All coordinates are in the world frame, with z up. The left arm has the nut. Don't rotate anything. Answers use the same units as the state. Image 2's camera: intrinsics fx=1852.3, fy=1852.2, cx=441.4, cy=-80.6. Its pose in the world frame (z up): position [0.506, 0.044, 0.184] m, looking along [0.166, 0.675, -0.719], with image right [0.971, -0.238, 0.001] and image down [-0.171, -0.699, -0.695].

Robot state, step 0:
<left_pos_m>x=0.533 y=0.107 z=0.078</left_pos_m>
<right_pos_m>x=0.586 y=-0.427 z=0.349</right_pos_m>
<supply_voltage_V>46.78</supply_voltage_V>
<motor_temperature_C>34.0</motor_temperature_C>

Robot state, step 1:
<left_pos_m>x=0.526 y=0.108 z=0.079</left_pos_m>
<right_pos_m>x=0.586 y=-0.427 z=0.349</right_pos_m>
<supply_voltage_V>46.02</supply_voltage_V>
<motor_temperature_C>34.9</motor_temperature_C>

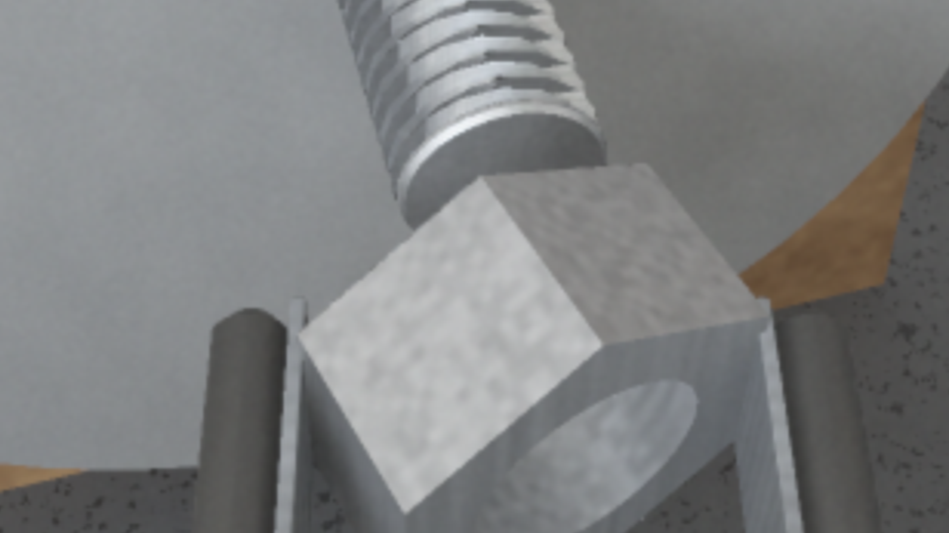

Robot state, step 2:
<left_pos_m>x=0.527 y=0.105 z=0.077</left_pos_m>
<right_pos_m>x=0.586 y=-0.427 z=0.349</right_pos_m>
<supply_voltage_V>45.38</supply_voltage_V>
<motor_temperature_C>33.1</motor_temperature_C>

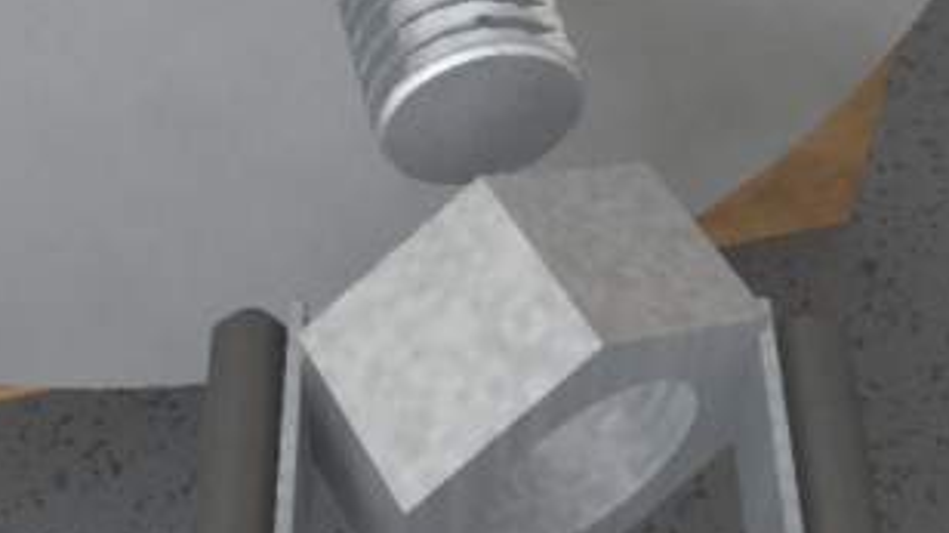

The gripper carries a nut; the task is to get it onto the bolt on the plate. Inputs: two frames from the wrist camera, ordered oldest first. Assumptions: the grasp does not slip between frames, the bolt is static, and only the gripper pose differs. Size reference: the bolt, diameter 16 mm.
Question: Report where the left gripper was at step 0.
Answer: x=0.533 y=0.107 z=0.078
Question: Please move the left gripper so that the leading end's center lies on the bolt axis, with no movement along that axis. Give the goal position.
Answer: x=0.531 y=0.105 z=0.078
